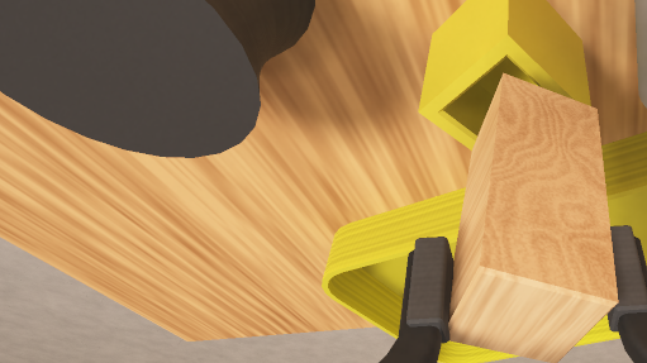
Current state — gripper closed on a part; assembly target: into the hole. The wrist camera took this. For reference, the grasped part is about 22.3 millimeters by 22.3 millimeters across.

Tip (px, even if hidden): (532, 128)
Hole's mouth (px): (506, 115)
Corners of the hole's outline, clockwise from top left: (442, 113), (507, 59), (568, 117), (505, 159)
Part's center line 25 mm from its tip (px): (528, 204)
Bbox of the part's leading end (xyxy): [475, 74, 593, 172]
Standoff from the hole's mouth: 9.8 mm
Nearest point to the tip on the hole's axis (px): (505, 142)
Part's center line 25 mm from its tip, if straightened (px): (534, 212)
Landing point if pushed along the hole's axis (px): (531, 101)
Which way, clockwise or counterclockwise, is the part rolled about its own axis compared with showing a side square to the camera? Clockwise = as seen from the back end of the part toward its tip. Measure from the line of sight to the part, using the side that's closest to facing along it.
Clockwise
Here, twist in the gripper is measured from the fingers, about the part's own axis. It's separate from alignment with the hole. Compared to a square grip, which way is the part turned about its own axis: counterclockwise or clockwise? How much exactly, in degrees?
24.0 degrees clockwise
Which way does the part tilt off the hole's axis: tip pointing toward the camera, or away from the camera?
Away
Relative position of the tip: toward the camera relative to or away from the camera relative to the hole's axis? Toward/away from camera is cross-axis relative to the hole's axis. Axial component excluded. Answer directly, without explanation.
Toward
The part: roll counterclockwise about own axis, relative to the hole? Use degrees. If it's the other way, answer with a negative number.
25.9
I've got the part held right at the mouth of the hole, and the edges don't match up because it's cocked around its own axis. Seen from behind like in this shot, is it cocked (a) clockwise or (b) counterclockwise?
b
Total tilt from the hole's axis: 6.0 degrees
